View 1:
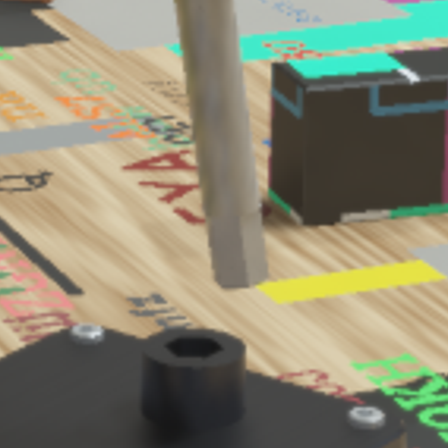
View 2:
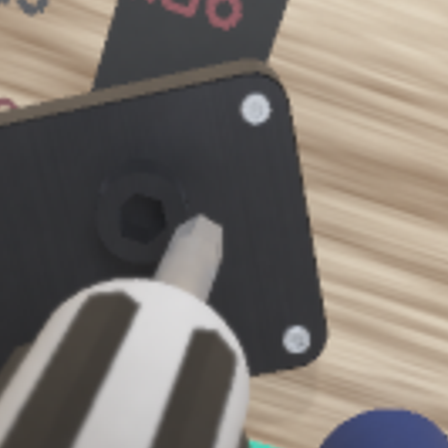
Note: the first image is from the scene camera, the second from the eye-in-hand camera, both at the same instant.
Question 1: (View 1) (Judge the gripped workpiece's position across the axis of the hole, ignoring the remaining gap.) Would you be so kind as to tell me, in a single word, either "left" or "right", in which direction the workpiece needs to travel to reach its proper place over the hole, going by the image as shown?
left
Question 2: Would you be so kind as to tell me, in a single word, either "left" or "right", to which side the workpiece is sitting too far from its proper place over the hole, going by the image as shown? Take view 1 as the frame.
right
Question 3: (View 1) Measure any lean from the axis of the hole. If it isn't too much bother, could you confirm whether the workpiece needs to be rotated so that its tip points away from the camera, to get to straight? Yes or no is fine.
Yes
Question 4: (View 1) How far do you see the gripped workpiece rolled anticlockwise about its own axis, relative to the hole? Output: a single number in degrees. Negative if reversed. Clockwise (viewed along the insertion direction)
-10.4
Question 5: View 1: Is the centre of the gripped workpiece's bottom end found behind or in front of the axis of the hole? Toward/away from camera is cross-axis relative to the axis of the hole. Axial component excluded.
In front
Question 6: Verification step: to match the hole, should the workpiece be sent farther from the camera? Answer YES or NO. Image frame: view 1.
YES
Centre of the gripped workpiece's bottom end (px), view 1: (241,282)
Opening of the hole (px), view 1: (193,347)
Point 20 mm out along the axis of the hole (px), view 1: (195,207)
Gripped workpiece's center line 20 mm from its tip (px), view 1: (222,136)
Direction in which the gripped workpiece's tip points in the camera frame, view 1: [0.15, 0.97, 0.21]
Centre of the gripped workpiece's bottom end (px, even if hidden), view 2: (200,239)
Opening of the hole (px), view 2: (141,219)
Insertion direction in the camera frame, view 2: [-0.03, -0.43, 0.90]
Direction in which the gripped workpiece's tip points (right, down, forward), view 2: [0.14, -0.46, 0.88]
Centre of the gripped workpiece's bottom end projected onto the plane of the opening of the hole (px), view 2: (198,216)
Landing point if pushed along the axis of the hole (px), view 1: (240,366)
